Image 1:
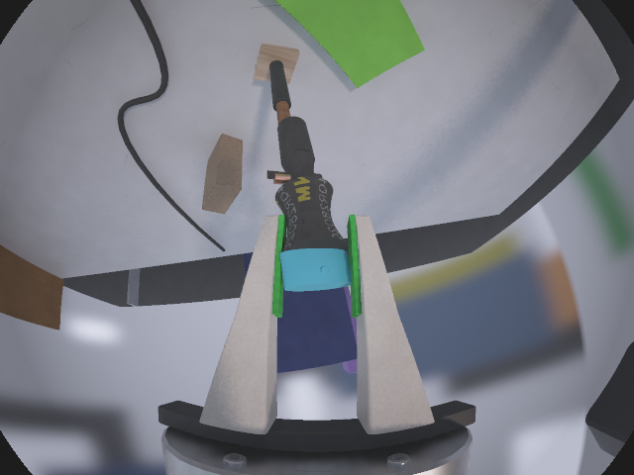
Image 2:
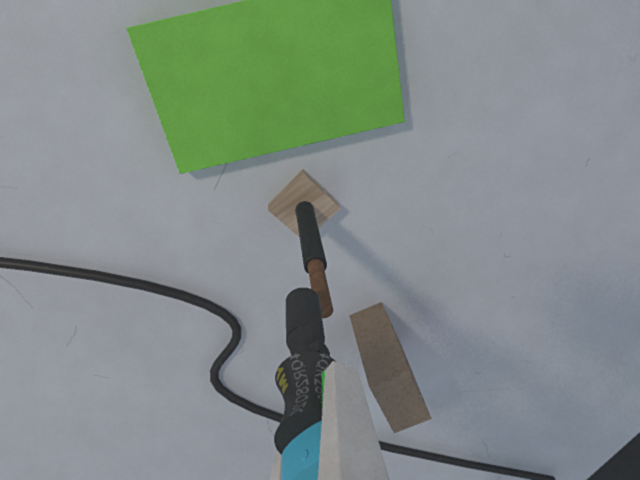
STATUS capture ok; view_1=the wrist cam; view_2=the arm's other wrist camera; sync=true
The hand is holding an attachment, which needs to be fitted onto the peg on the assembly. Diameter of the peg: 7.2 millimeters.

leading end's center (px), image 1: [291, 127]
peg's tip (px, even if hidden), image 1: [287, 142]
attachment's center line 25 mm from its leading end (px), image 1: [299, 167]
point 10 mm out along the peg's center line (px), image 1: [290, 156]
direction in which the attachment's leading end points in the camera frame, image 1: [-0.17, -0.88, 0.44]
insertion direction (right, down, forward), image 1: [-0.18, -0.89, 0.42]
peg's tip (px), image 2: [324, 310]
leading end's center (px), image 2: [302, 301]
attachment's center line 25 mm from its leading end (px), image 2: [306, 346]
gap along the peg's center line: 2.8 mm
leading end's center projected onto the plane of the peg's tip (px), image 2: [302, 297]
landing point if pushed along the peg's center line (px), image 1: [291, 124]
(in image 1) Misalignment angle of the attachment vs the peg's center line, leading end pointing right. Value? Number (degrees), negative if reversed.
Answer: 0
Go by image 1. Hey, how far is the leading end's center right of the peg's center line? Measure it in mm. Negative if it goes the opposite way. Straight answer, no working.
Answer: 2.9
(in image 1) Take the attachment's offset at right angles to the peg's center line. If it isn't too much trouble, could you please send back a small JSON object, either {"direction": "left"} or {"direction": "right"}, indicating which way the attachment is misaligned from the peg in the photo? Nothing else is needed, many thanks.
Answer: {"direction": "right"}
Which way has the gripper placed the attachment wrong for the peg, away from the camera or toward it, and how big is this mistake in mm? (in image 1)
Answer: Toward the camera, 10.4 mm.
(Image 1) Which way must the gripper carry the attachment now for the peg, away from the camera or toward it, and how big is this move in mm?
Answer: Away from the camera, 10.4 mm.
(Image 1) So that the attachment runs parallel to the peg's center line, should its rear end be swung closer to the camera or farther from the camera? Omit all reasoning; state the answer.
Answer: farther
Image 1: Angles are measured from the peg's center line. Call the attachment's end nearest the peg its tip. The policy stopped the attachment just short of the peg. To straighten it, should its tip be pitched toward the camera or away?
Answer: Its tip should be pitched toward the camera.
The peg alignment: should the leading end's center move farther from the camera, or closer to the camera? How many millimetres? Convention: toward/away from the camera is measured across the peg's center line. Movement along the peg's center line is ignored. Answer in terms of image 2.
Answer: 7.9 mm farther
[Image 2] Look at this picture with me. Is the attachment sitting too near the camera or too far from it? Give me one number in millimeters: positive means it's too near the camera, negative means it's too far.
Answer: +7.9 mm
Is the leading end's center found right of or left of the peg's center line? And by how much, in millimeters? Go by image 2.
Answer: 7.4 mm left
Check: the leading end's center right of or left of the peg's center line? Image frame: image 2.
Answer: left
